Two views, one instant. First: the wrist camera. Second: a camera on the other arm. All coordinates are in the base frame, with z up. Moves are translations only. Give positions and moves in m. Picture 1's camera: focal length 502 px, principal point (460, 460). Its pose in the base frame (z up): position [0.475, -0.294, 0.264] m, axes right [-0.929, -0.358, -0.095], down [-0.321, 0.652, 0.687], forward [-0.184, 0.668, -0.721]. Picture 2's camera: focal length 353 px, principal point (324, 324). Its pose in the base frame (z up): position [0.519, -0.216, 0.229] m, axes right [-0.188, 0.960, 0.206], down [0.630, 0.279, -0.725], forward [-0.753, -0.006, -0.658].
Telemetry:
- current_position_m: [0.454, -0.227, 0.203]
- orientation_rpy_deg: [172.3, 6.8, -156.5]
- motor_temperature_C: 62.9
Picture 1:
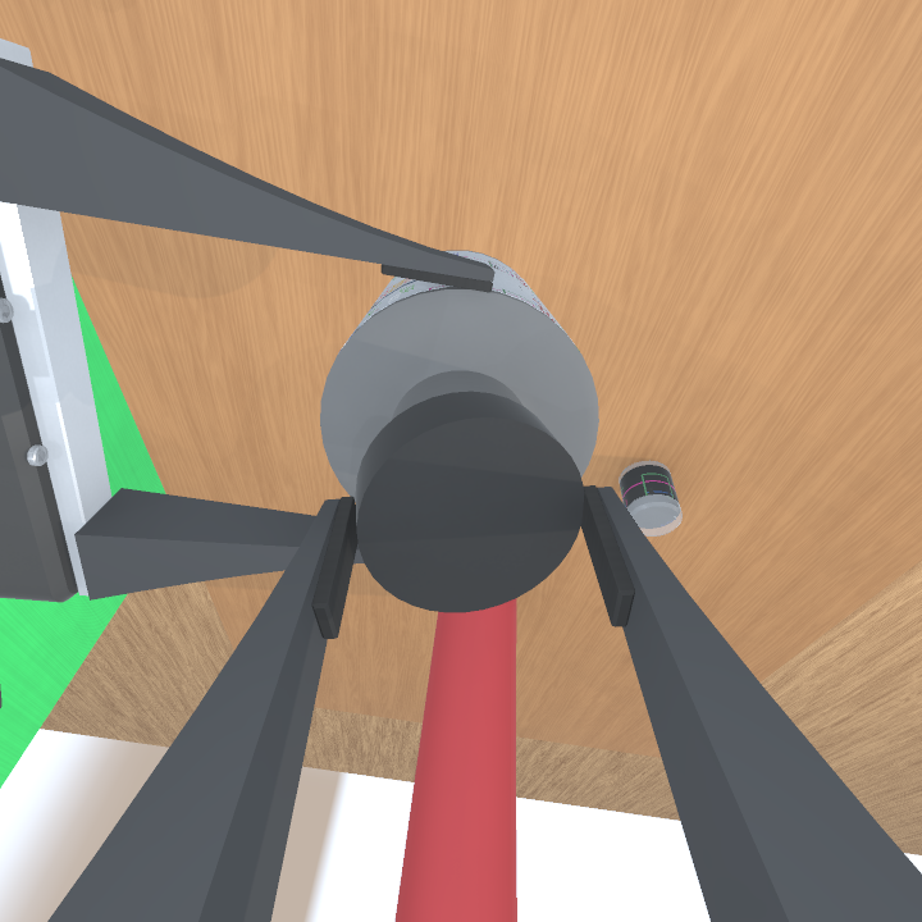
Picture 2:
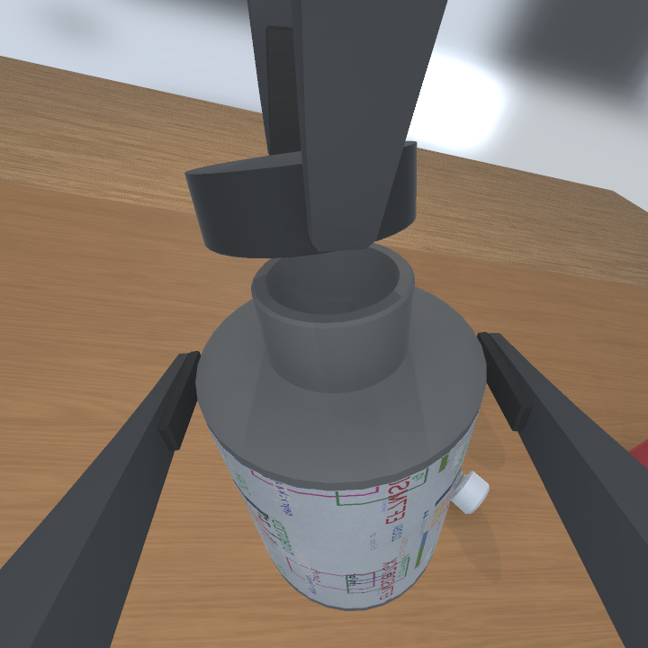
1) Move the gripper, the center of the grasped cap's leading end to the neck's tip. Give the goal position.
[0.453, -0.220, 0.193]
